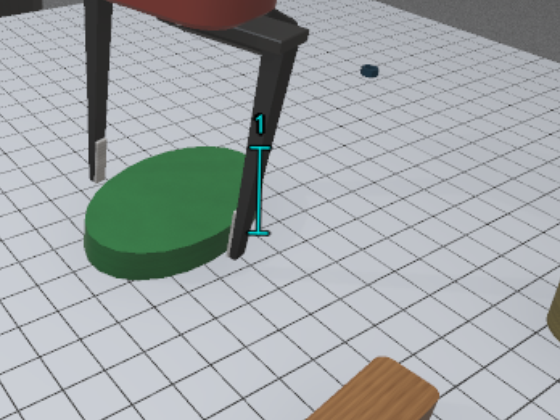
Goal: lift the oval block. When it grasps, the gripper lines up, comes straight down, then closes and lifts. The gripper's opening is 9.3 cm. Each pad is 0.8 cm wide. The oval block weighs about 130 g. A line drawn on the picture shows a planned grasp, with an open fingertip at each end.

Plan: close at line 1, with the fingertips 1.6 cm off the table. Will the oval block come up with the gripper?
No
